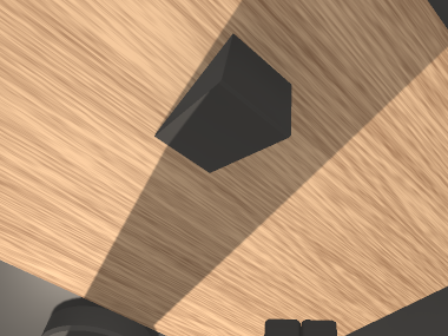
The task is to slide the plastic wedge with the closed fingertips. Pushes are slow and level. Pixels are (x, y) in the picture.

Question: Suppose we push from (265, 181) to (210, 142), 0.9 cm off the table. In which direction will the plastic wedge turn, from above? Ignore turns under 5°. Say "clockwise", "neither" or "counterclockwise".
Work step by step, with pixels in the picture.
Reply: In the picture, it goes mostly left.
The center of mass is at (229, 112). Projected to the push's height, it's at (230, 105).
The push's line passes below the center of mass.
Pushing left, below the center of mass, turns it clockwise.
Answer: clockwise
